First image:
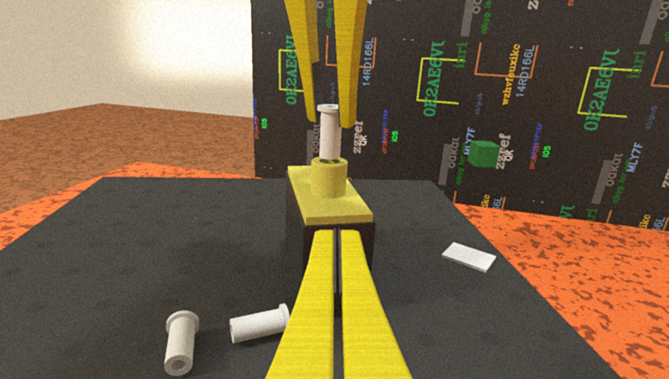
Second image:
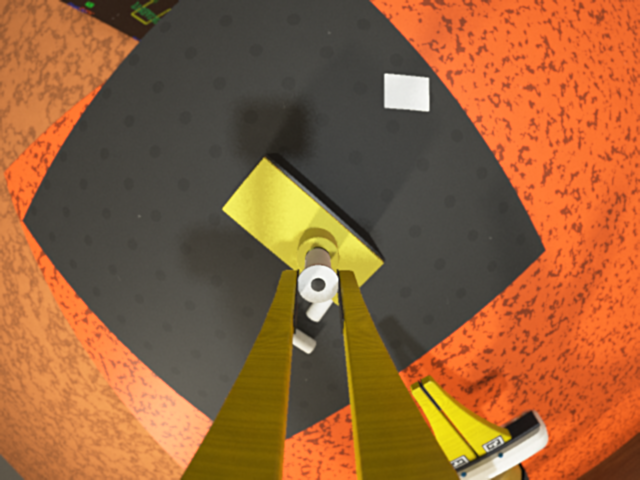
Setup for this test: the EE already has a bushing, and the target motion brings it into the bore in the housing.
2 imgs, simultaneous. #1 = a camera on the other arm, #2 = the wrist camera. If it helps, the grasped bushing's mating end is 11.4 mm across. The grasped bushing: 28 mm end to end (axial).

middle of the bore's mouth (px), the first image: [329, 160]
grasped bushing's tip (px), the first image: [329, 156]
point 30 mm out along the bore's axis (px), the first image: [331, 106]
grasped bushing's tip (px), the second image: [317, 260]
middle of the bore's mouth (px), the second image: [317, 258]
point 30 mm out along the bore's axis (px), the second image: [318, 284]
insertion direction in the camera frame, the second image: [0.00, -0.26, 0.97]
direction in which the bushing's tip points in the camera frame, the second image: [0.00, -0.26, 0.97]
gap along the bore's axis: 2.6 mm
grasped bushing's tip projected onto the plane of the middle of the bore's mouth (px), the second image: [317, 258]
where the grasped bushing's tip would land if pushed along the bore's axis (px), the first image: [329, 160]
